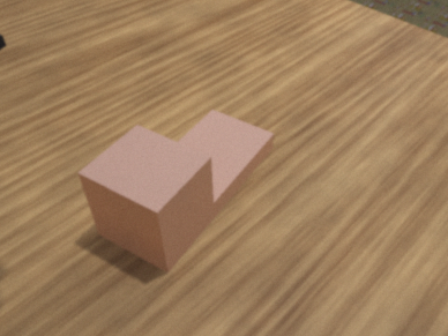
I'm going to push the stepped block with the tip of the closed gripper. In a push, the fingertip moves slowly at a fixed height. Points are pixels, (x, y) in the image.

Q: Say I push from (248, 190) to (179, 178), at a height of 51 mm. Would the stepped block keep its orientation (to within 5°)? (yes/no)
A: no
